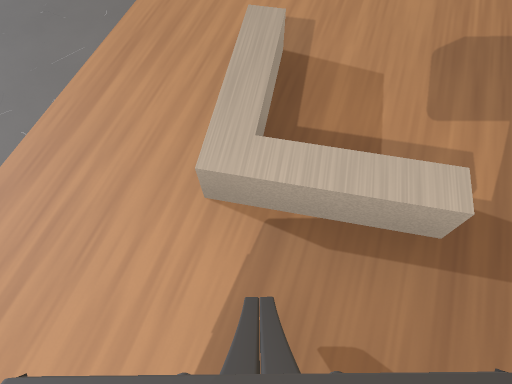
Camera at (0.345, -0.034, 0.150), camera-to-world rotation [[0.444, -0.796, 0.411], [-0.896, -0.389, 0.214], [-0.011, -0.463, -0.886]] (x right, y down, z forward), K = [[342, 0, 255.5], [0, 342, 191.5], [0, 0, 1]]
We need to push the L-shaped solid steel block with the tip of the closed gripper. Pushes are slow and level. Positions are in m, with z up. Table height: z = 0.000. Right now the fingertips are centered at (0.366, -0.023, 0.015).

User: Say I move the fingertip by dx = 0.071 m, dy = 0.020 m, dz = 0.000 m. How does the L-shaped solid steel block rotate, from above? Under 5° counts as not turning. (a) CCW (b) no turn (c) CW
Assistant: b
